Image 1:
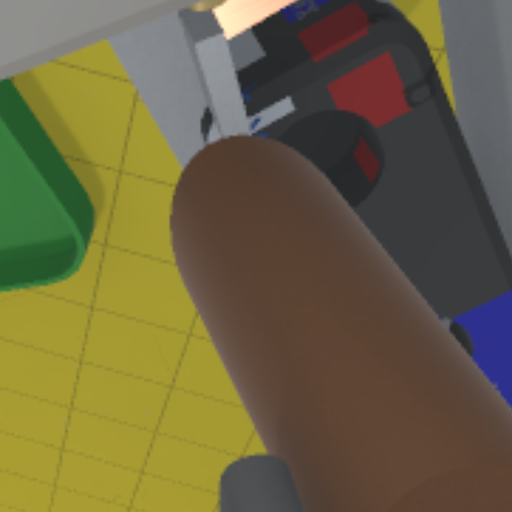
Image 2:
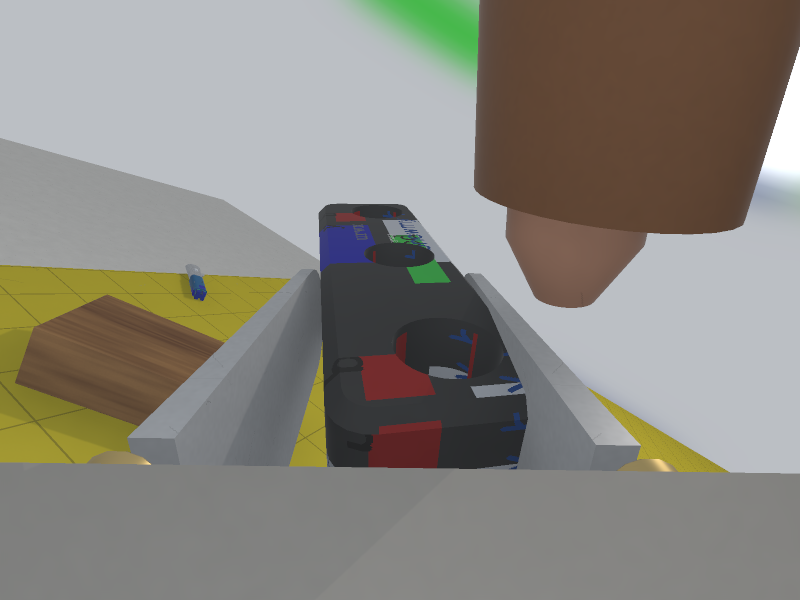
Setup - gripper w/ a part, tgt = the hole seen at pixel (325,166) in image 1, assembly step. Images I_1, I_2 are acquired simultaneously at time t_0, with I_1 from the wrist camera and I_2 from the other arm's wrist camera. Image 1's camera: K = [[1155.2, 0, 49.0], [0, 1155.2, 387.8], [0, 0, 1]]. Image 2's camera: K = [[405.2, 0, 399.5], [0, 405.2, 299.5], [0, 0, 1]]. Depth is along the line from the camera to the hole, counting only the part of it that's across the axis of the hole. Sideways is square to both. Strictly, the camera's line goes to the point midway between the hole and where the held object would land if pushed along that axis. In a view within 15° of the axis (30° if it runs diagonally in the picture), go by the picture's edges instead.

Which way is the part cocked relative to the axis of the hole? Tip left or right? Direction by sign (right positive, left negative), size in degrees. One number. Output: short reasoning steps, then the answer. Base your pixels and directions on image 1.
Tip at (239, 208)
50 mm back along its center line: (407, 474)
If it were straight, that would be at (353, 480)
The difference has a component of 50.0 px right
At about 11.77 px/mm, that's 50.0 / 11.77 = 4.2 mm
Its back end leans asin(4.2 / 50) = 5° that way, so its tip points left
So: -5
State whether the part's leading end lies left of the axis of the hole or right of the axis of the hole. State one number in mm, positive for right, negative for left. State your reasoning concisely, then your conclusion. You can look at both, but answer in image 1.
Tip at (239, 208), hole at (325, 166)
Gap along the axis ≈ 10.5 mm
Pushed straight in, it lands at (223, 170)
Its miss has a component of 92.8 px left
Scale that way ≈ 8.0 px/mm
Offset = 92.8 / 8.0 = 11.6 mm
So: -11.6
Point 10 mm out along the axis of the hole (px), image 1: (346, 202)
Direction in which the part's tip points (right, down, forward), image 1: [-0.16, -0.59, 0.79]
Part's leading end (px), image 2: (563, 295)
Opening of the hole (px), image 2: (447, 344)
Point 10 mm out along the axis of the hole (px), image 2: (454, 279)
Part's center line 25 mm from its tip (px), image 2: (596, 53)
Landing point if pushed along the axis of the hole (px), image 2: (545, 366)
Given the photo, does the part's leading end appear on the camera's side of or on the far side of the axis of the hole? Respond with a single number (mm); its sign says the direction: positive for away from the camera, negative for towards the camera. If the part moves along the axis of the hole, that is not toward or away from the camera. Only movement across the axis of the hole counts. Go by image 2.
-0.5
